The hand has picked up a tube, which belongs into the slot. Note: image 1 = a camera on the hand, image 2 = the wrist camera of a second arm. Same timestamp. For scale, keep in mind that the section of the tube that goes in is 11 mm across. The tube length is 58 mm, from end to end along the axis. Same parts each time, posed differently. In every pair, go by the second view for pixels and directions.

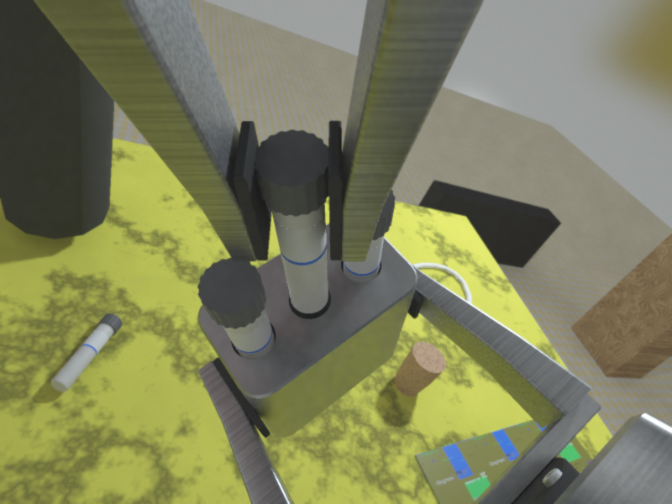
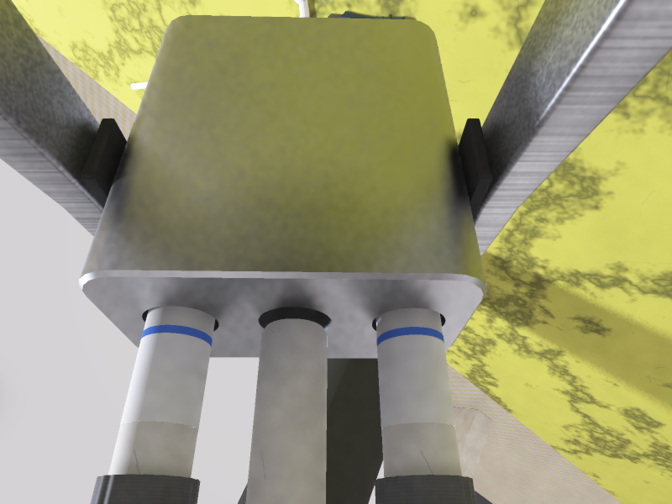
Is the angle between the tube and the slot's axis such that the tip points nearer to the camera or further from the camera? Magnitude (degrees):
0°

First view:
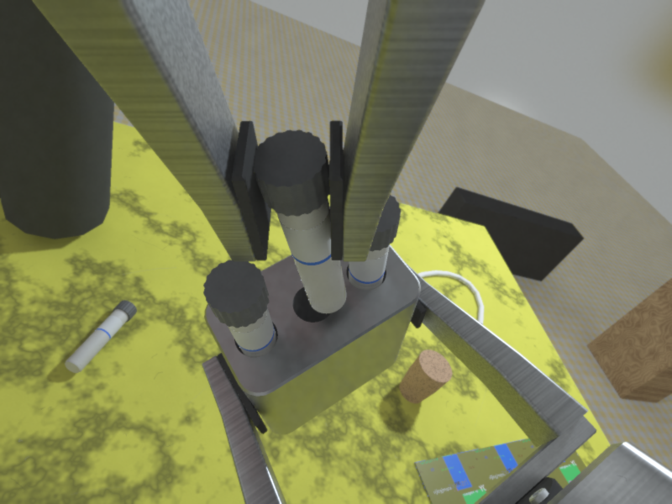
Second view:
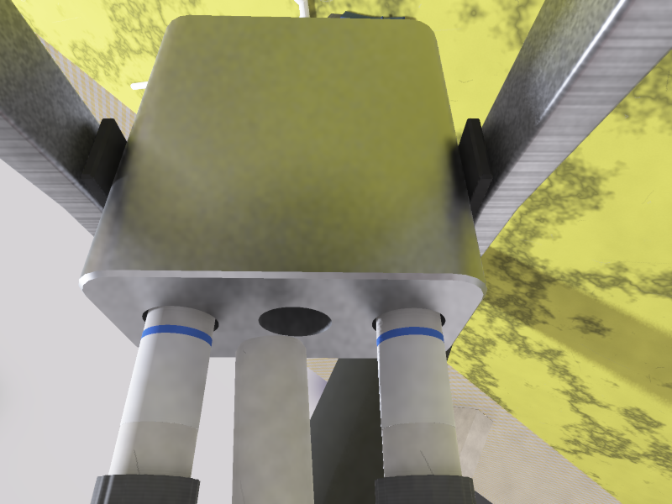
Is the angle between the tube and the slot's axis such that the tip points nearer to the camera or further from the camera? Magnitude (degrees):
3° nearer

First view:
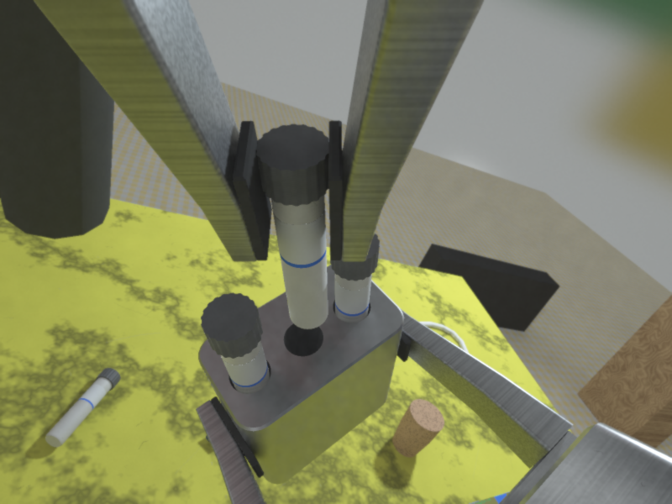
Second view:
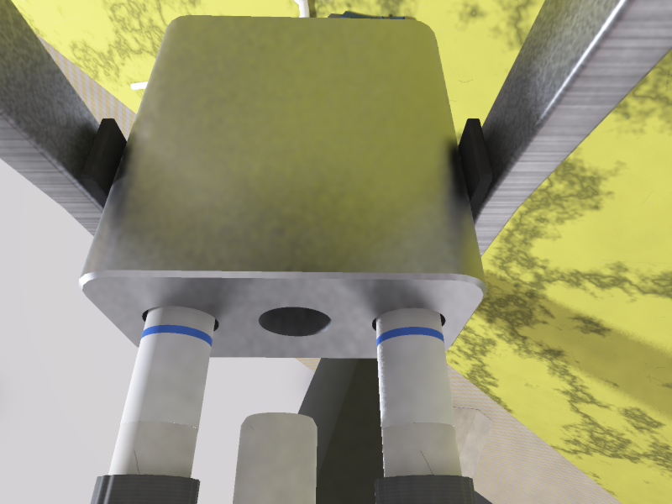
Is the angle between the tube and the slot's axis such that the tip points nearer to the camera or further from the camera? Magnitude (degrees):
0°
